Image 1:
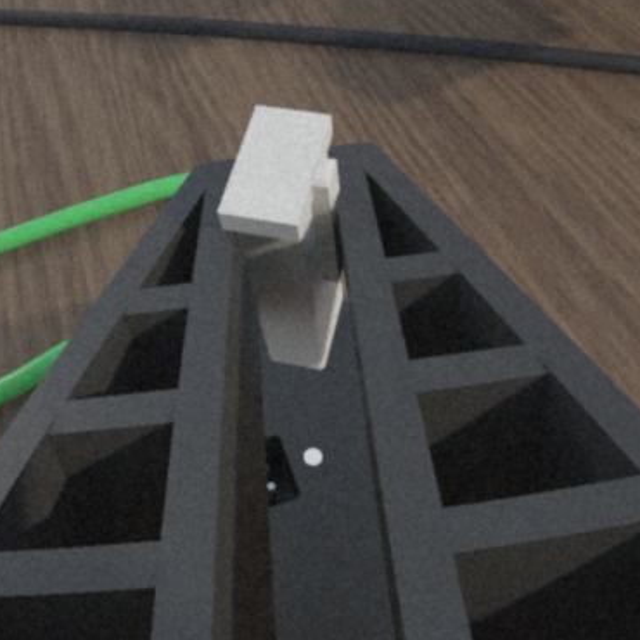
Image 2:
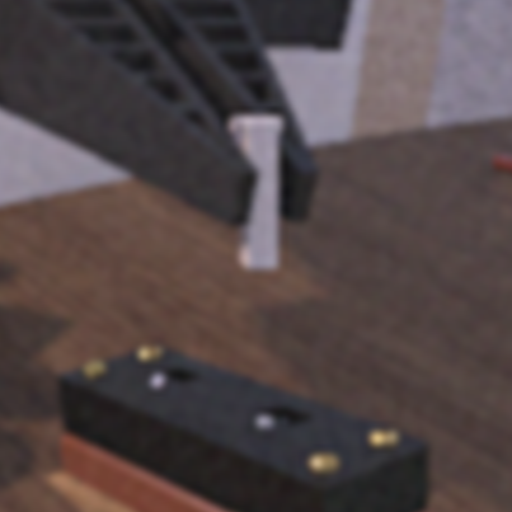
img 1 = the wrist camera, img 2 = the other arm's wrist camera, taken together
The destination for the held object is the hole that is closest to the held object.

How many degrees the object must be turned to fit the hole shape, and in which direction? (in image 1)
32° counterclockwise

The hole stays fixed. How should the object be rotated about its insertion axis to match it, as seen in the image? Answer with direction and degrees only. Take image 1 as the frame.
counterclockwise 32 degrees

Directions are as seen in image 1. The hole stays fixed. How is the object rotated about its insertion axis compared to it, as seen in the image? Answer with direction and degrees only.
clockwise 32 degrees

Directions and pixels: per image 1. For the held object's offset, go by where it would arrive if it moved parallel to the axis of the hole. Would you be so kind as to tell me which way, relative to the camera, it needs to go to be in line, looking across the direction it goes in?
Toward the camera

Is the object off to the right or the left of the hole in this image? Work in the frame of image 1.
The right

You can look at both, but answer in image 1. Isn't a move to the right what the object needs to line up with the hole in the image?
No

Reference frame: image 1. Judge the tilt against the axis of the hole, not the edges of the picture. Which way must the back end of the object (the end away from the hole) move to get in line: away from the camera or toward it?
Away from the camera

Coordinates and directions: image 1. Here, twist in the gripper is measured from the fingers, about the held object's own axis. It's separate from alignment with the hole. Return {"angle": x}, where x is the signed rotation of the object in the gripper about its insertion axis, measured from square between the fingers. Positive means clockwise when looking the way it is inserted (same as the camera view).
{"angle": 19}

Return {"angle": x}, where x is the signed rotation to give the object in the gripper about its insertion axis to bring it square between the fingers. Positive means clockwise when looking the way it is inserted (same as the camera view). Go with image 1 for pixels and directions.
{"angle": -19}

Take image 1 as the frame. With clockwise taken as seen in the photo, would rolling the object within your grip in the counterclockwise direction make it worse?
No

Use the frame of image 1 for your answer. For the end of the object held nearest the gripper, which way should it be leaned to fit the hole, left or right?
right

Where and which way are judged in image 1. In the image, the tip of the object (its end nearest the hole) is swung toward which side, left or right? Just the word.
right

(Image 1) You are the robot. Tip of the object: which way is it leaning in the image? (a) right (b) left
a
